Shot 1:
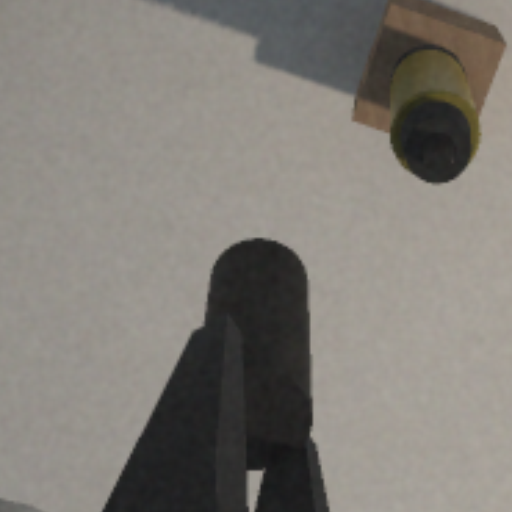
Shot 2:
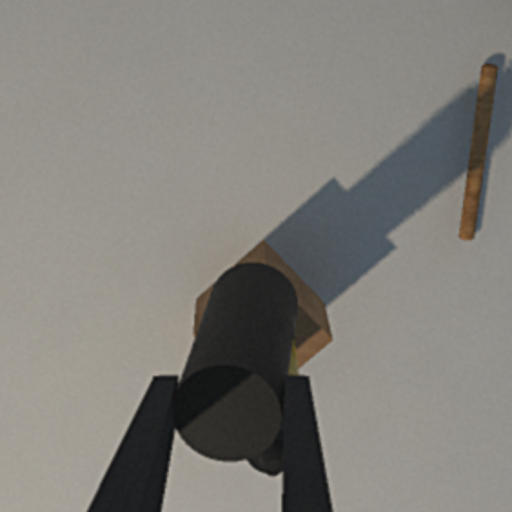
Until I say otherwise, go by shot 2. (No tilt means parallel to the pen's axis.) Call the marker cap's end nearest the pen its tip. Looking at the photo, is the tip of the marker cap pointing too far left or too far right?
It's pointing too far right.

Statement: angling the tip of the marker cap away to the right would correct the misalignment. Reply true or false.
false

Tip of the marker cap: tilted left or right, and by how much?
Right by 7°

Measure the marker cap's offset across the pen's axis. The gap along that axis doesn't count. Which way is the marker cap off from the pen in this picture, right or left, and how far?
Left, 1.6 mm

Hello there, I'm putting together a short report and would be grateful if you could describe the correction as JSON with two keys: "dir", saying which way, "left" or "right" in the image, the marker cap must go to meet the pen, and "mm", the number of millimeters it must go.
{"dir": "right", "mm": 1.6}

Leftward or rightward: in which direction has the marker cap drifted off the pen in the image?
Leftward

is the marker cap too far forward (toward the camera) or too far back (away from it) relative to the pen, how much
too far forward, 38.5 mm

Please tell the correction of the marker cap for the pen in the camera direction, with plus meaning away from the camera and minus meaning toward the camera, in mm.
+38.5 mm
